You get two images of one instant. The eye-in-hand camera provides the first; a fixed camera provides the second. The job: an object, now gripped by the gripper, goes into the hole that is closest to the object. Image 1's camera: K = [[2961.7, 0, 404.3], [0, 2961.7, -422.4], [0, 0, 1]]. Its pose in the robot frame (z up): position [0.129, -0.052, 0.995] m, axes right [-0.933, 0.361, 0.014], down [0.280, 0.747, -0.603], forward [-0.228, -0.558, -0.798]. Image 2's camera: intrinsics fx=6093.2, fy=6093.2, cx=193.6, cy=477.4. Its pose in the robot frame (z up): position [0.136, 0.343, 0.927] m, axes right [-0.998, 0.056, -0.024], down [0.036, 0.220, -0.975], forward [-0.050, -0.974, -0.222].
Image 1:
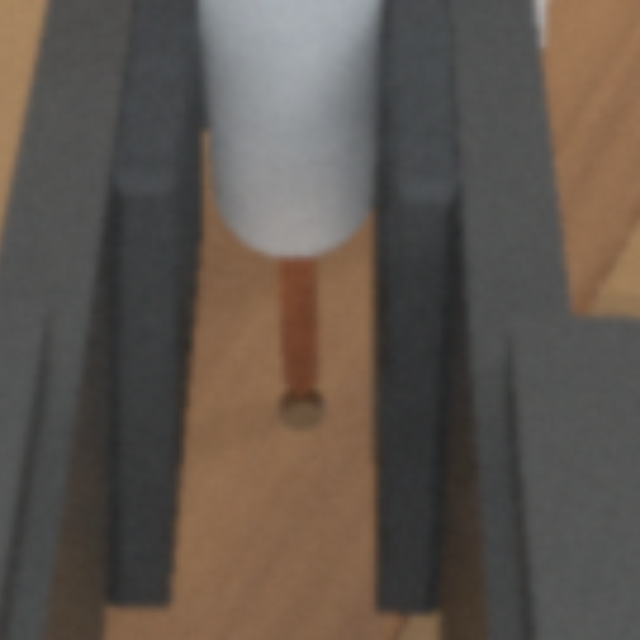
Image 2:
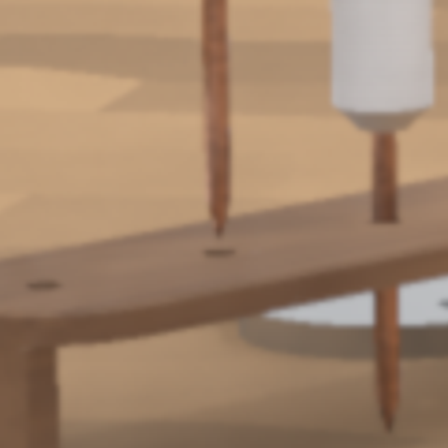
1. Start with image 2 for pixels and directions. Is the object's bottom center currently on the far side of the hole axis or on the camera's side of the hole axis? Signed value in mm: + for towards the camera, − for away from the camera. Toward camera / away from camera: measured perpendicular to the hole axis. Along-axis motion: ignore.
-0.3

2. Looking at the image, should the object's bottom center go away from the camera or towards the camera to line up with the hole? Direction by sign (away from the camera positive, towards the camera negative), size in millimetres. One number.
-0.3
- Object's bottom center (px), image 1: (301, 395)
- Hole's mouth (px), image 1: (301, 408)
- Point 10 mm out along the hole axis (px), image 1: (299, 333)
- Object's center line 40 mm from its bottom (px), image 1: (290, 34)
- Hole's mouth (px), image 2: (218, 252)
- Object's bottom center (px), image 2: (219, 237)
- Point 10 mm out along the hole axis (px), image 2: (215, 122)
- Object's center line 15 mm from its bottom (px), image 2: (215, 41)
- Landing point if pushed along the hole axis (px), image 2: (219, 251)
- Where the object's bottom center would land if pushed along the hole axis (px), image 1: (301, 402)

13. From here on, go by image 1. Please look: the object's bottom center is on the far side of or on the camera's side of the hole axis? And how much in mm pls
Far side, 0.3 mm
